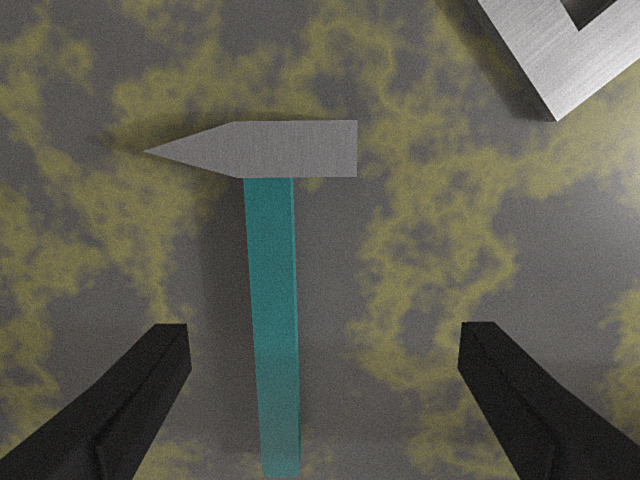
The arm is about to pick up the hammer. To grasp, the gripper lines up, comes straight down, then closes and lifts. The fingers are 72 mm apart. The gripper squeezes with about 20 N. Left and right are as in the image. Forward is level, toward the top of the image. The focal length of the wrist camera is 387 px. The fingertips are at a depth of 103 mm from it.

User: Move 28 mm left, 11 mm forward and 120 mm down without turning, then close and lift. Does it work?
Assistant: Yes

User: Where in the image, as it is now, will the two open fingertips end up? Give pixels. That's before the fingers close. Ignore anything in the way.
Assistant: (208, 212) and (338, 211)
